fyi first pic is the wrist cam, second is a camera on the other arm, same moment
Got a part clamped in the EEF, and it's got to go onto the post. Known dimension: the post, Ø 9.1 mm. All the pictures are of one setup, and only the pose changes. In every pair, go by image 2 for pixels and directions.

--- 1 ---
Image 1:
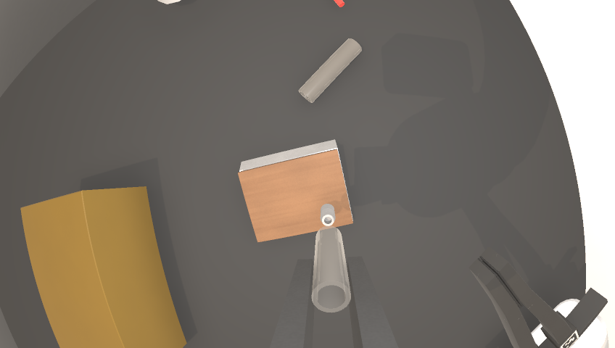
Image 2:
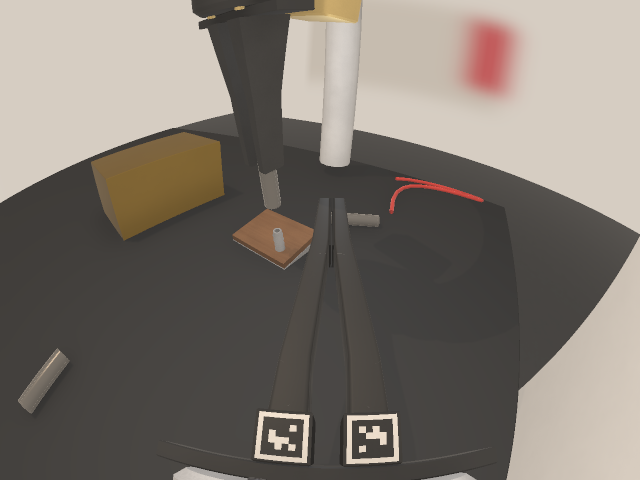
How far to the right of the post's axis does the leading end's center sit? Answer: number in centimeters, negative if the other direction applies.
0.00
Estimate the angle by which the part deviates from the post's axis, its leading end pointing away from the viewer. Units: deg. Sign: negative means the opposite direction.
0
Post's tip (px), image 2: (277, 230)

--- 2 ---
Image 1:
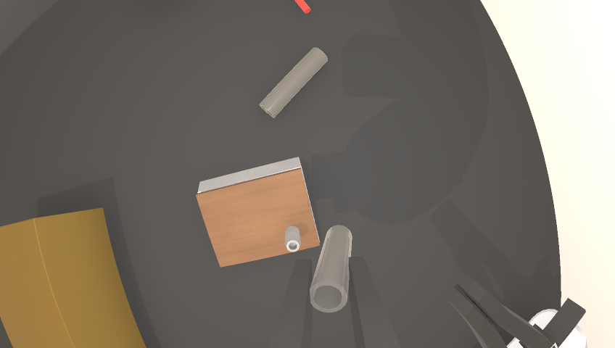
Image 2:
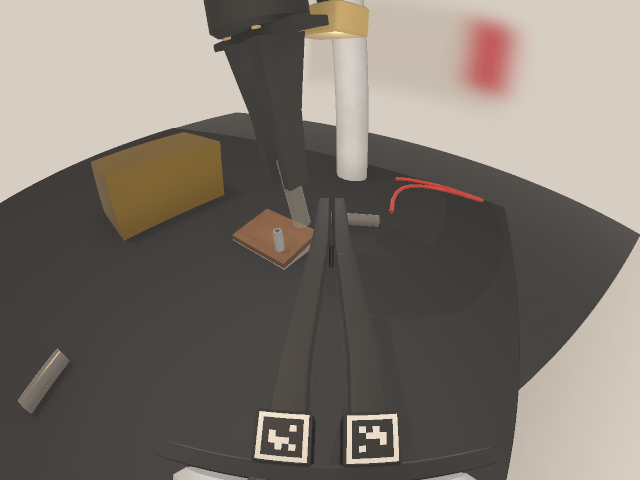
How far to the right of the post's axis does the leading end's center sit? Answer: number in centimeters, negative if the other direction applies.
2.07
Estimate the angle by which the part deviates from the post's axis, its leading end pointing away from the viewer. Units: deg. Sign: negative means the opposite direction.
-11
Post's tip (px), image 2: (277, 230)

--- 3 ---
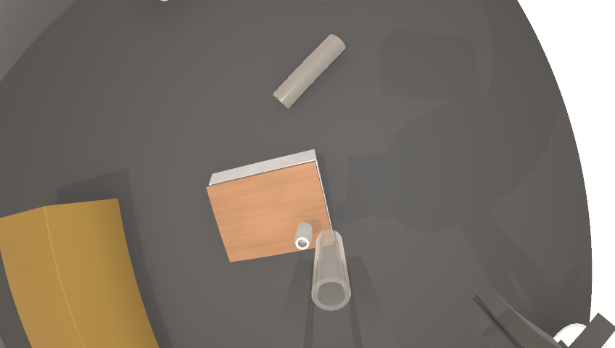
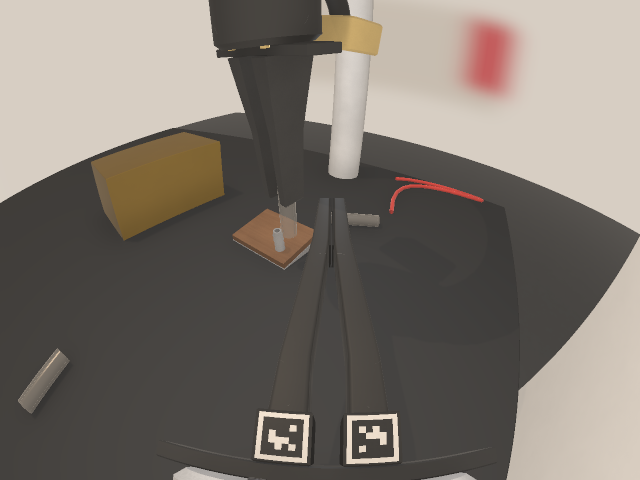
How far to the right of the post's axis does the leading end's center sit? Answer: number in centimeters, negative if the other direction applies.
0.94
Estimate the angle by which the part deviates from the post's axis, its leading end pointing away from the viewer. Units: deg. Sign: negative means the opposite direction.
-2
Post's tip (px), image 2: (277, 230)

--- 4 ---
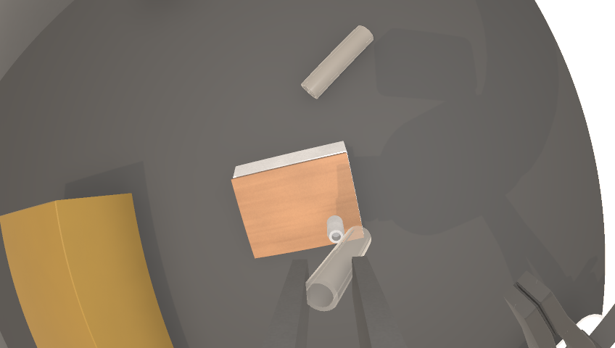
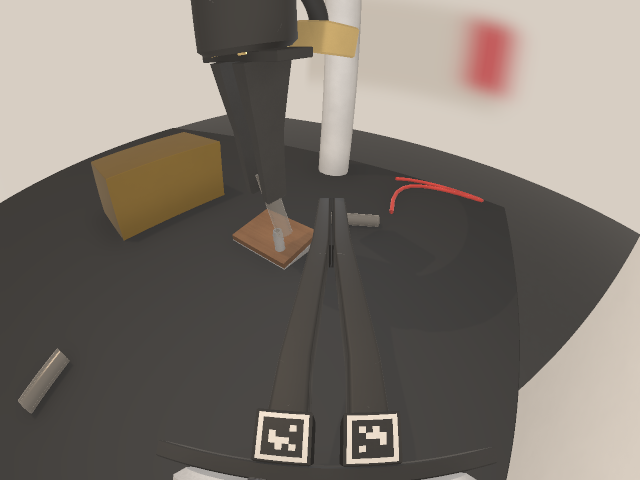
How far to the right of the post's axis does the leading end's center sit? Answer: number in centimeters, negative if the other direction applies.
0.58
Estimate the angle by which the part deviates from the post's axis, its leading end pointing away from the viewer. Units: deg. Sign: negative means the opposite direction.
-17
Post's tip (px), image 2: (277, 230)
